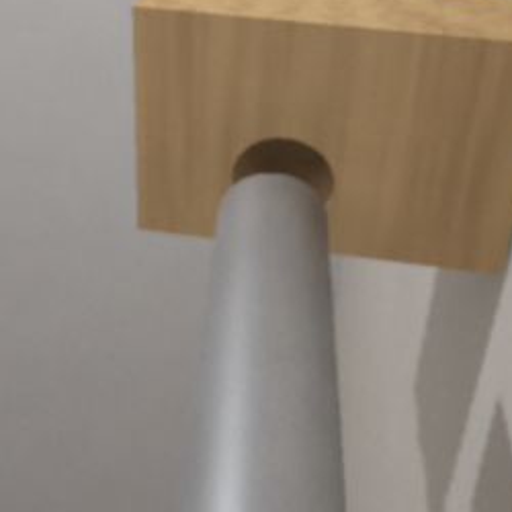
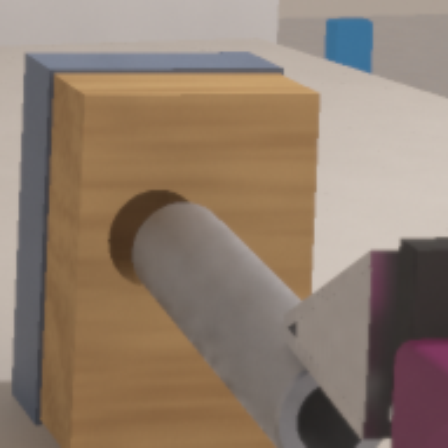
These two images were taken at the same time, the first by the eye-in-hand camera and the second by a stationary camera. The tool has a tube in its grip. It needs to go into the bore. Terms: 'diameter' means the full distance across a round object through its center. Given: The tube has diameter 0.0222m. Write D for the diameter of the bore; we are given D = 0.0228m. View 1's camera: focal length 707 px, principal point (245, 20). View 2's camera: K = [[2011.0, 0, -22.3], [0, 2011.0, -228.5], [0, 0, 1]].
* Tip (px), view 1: (272, 218)
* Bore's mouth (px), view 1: (282, 181)
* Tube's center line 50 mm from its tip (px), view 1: (262, 460)
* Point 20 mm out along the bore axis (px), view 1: (273, 243)
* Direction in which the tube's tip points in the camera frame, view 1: [0.06, -0.42, 0.91]
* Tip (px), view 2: (180, 250)
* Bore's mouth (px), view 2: (156, 238)
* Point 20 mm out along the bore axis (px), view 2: (185, 262)
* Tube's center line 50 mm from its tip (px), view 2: (259, 337)
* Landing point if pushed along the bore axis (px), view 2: (160, 234)
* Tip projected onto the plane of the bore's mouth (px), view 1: (278, 177)
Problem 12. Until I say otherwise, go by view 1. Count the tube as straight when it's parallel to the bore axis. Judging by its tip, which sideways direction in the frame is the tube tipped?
Left
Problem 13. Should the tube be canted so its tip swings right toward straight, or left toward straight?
Right
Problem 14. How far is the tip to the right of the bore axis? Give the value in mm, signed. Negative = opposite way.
-1.0
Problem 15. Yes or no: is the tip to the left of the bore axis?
Yes
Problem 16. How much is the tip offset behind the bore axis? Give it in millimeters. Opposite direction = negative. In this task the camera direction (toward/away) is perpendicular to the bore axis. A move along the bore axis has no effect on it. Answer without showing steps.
-0.9
